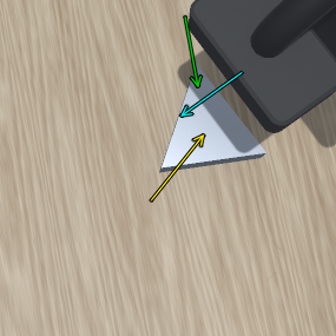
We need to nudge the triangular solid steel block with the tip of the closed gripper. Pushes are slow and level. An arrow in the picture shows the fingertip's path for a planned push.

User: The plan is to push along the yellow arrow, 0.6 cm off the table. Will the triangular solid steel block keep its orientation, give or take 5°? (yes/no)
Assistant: no
